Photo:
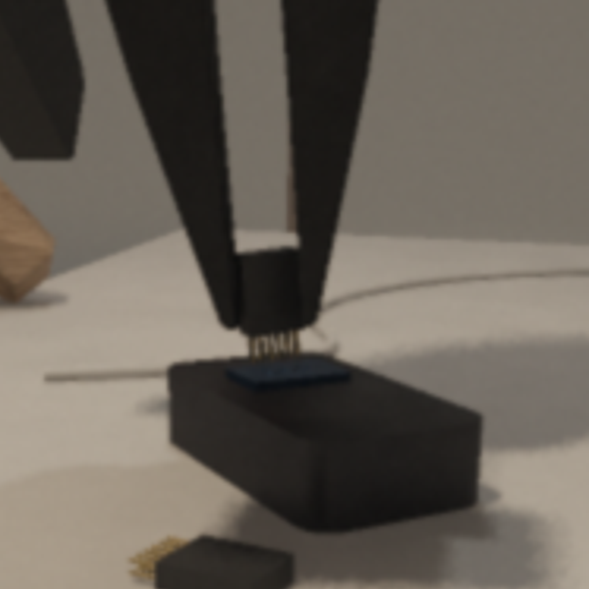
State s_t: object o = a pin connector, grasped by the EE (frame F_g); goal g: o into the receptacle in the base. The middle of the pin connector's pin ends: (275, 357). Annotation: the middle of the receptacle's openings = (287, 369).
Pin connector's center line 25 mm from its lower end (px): (267, 263)
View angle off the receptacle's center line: 77°
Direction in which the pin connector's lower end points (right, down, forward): [0.05, 0.94, 0.34]
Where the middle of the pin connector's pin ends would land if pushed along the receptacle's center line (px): (275, 365)

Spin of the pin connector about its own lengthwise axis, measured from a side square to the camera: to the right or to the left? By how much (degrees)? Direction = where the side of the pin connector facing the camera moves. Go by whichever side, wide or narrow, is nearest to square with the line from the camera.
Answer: Hard to tell from this view: probably between 3° left and 26° right. A closer look or another angle would help.

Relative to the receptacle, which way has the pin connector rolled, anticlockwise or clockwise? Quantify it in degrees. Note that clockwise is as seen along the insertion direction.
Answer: Unclear from this view: somewhere between 11° clockwise and 18° anticlockwise. I'd look again from closer, or from another side.

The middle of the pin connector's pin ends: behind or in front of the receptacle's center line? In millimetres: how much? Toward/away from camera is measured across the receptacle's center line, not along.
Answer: Can't tell exactly from this view: somewhere between 5 mm in front and 11 mm behind. I'd look again from closer, or from another side.

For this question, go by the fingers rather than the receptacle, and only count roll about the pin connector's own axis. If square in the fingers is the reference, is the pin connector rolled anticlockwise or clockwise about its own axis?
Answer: Anticlockwise

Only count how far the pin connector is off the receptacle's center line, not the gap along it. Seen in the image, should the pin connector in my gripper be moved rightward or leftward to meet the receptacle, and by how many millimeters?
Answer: Rightward, 3 mm

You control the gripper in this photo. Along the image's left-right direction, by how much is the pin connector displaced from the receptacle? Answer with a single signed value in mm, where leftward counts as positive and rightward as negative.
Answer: +3 mm
